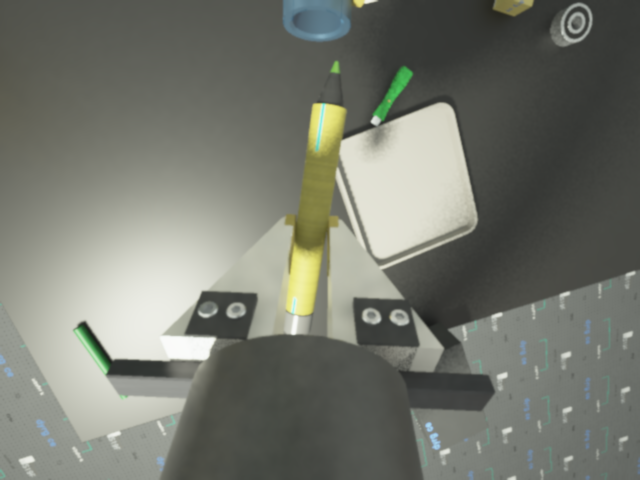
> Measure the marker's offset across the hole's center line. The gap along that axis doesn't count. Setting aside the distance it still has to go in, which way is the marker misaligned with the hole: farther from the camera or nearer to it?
Farther
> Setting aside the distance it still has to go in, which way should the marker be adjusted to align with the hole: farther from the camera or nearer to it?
Nearer
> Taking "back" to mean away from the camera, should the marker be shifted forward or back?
forward
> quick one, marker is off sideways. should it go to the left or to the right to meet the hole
to the left
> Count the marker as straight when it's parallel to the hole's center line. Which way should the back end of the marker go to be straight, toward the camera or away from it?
Toward the camera, by 7°.
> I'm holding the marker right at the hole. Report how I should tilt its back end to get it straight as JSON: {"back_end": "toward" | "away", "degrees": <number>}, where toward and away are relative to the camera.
{"back_end": "toward", "degrees": 7}
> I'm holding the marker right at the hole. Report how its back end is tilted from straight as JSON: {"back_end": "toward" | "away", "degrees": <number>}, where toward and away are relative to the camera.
{"back_end": "away", "degrees": 7}
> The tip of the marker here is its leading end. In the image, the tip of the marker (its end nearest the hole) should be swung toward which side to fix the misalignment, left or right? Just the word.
left
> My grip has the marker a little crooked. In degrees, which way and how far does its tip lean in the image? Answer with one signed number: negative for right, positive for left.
-6°
